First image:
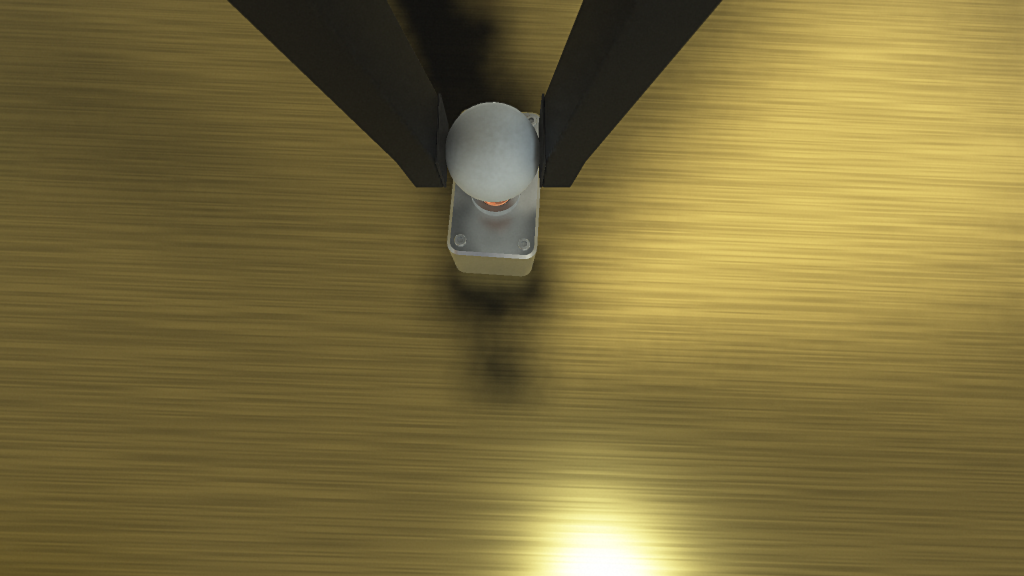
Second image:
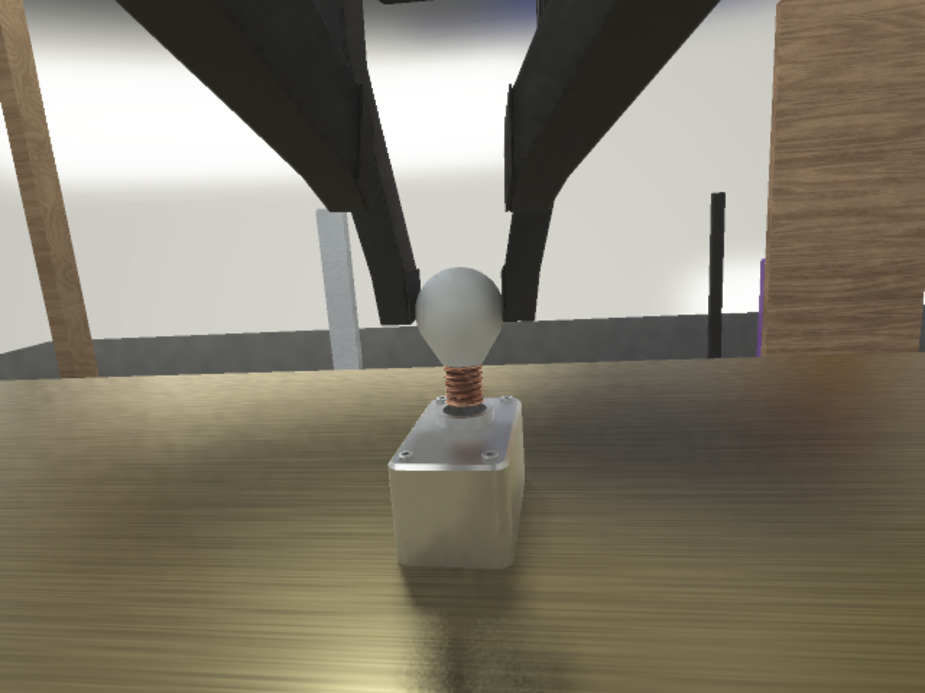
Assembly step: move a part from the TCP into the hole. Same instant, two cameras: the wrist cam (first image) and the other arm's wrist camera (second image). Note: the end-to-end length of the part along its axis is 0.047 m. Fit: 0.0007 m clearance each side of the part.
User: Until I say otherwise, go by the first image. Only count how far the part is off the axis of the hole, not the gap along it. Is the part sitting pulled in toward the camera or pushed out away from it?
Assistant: Pulled in toward the camera, 2 mm.

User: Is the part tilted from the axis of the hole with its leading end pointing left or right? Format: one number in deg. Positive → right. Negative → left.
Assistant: 0

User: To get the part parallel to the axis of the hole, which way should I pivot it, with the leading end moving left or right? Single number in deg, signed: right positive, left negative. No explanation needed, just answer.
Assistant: 0

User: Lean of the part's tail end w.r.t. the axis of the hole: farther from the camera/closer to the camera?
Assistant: closer

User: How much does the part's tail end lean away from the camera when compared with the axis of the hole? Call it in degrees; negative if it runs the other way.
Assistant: -3
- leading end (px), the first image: (495,189)
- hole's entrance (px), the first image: (495,188)
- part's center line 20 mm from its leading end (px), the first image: (494,169)
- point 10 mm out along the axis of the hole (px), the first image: (495,176)
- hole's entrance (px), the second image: (464,408)
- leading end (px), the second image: (464,402)
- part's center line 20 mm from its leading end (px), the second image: (461,346)
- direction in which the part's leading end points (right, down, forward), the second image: [0.05, 0.99, 0.15]
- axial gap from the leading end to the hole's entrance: 2 mm
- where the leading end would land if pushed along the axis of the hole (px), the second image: (465,407)
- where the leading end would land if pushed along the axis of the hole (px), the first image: (495,191)
